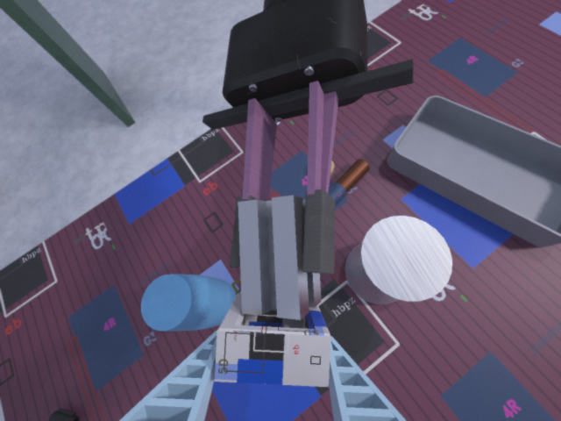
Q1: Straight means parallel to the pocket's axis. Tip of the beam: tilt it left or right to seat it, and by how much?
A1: Left by 6°

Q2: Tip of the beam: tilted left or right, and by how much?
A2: Right by 6°

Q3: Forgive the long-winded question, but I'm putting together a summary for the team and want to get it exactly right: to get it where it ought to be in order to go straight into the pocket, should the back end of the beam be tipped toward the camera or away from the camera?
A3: Toward

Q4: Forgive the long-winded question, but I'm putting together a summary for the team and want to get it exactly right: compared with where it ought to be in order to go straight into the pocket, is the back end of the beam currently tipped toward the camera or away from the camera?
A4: Away

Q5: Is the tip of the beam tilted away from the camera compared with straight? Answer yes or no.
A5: no

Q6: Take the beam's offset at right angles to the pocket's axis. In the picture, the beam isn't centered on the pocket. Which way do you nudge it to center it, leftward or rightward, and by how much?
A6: Leftward, 3.9 mm
